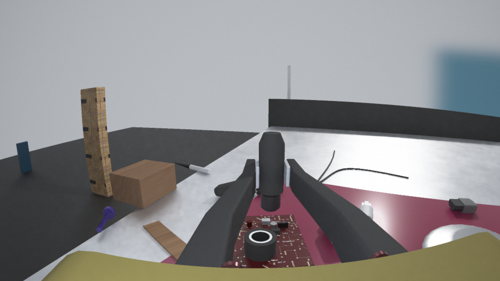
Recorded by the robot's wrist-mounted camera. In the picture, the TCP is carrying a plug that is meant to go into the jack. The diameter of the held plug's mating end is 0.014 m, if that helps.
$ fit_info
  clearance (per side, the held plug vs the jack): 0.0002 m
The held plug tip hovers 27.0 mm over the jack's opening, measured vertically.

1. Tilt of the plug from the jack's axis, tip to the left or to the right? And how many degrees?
0°
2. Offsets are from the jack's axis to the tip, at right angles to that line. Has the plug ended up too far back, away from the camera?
No
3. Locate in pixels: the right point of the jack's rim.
(269, 236)
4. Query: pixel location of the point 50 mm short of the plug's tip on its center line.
(271, 139)
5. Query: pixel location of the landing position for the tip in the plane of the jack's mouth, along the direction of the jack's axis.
(269, 239)
